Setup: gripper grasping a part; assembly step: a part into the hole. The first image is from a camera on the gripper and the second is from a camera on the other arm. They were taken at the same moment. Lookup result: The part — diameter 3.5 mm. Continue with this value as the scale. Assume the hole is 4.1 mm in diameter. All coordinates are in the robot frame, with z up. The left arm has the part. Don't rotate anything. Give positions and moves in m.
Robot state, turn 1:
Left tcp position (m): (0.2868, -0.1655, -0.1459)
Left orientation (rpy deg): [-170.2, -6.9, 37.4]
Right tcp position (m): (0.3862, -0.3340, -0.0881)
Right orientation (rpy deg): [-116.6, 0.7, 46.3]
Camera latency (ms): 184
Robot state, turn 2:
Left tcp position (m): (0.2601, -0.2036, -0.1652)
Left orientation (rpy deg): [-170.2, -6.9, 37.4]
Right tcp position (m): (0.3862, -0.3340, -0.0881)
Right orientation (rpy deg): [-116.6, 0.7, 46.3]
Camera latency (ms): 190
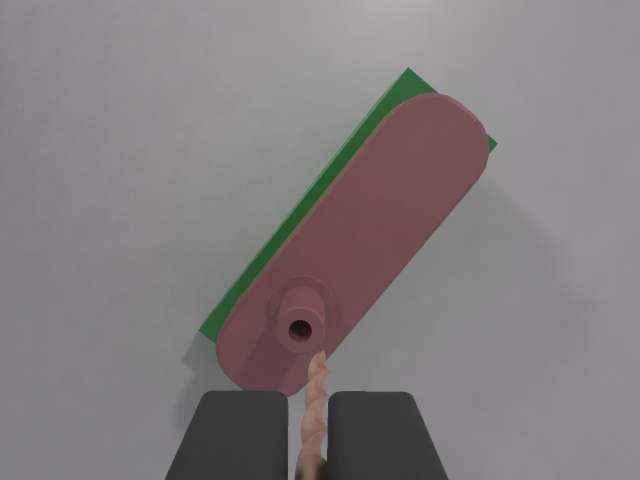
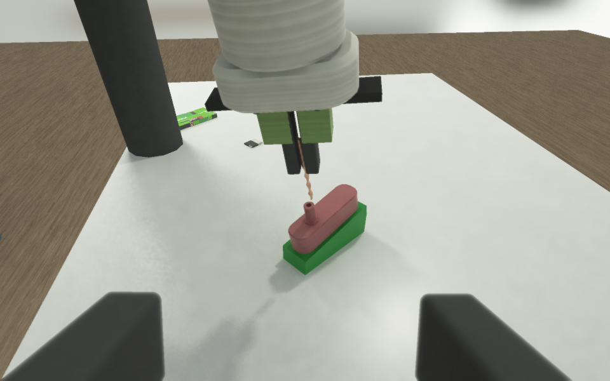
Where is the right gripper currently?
(0.3862, -0.3340, -0.0881)

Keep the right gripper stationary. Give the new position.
(0.3862, -0.3340, -0.0881)

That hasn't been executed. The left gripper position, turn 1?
(0.2868, -0.1655, -0.1459)
